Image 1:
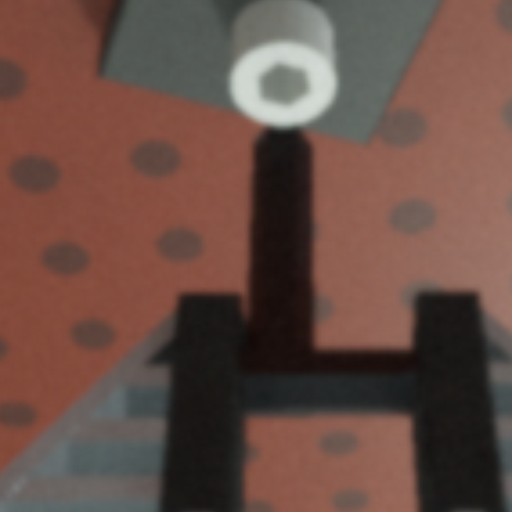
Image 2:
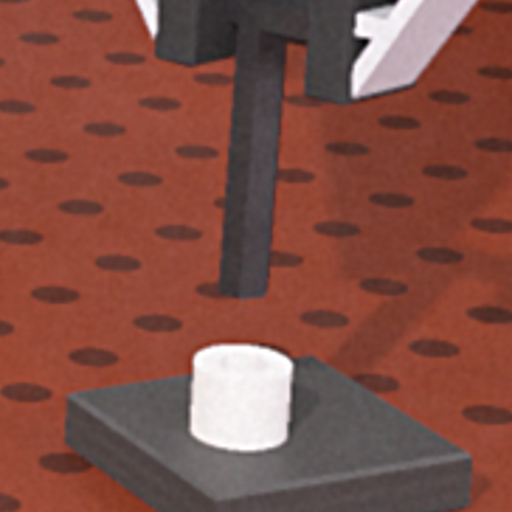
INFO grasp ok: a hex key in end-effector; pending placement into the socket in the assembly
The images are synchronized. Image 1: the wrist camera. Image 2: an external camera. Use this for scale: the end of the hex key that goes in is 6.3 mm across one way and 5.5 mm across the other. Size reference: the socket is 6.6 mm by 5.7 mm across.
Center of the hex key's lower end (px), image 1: (282, 143)
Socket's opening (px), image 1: (283, 84)
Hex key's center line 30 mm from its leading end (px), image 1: (280, 349)
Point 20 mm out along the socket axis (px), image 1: (287, 213)
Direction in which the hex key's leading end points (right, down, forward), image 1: [-0.01, -0.68, 0.74]
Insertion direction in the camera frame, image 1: [-0.04, -0.72, 0.70]
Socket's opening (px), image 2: (243, 363)
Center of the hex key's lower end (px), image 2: (242, 292)
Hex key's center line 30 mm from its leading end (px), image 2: (261, 44)
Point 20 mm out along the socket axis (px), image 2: (253, 203)
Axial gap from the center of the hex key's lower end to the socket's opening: 9.0 mm
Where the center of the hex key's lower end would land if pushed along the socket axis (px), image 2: (238, 363)
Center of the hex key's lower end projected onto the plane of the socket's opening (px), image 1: (281, 89)
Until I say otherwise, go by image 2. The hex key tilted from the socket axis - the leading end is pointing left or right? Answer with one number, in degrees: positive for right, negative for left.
-1
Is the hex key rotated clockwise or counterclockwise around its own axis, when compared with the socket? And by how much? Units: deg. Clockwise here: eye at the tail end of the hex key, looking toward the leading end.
Counterclockwise, 20°
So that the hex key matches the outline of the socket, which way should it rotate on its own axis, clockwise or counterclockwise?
Clockwise
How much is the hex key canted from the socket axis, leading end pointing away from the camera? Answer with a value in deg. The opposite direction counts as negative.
-4
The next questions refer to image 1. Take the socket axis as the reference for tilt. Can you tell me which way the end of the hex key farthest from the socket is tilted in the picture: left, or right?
Left
